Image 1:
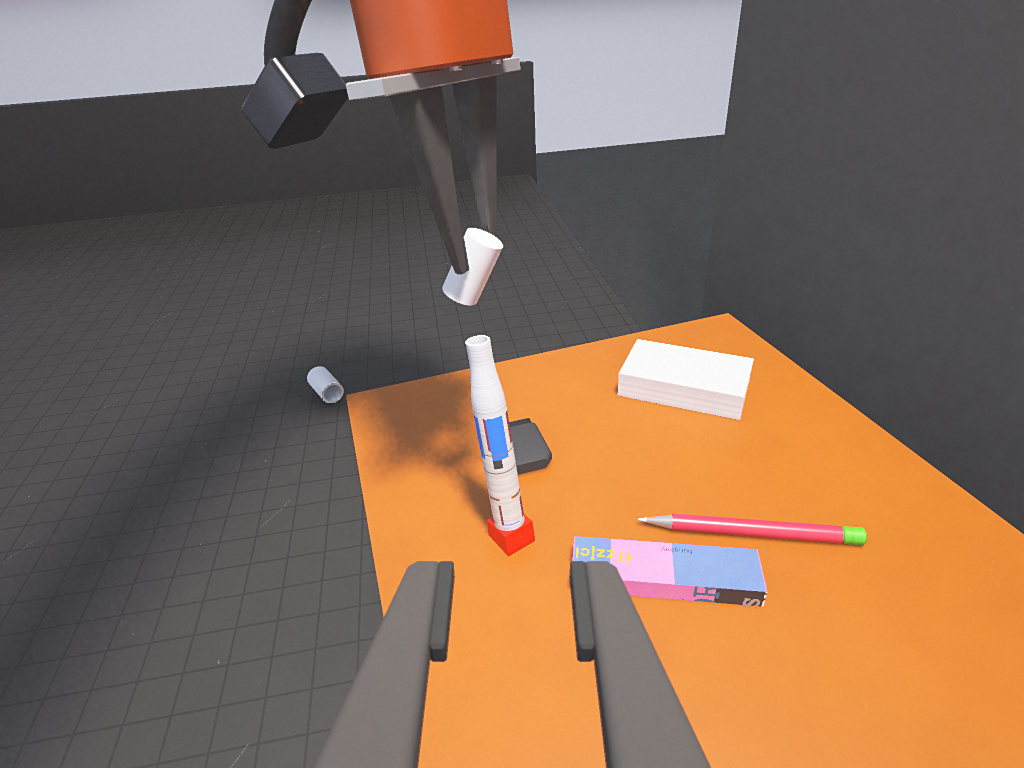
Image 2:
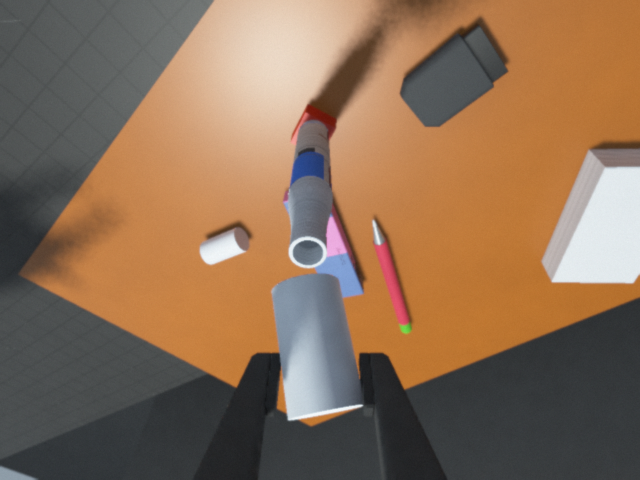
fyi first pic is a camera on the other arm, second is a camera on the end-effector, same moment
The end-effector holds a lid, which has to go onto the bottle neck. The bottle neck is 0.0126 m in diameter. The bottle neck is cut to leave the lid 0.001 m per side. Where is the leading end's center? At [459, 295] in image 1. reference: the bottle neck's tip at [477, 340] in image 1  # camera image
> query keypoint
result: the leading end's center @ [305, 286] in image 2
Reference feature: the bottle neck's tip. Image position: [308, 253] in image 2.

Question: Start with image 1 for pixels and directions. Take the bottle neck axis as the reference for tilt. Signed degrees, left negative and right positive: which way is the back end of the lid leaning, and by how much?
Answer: +31°
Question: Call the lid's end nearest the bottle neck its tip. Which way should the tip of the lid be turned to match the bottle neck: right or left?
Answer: Right
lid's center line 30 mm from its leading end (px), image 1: [483, 241]
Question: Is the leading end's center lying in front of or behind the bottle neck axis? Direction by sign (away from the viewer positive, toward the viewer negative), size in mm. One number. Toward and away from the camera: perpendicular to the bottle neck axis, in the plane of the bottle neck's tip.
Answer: 3
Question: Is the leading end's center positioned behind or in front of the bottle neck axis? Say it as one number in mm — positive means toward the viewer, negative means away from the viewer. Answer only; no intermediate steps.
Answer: -3
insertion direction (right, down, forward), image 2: [0.00, -0.55, 0.84]
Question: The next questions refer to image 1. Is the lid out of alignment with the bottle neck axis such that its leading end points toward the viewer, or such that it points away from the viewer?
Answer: away
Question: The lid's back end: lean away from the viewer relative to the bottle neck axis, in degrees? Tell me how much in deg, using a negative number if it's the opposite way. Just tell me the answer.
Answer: -10
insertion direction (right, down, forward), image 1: [0.14, 0.88, 0.46]
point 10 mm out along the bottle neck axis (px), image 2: [307, 271]
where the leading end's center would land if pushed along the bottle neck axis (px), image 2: [307, 237]
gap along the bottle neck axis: 24 mm
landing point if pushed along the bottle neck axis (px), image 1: [467, 339]
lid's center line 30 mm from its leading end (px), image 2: [325, 404]
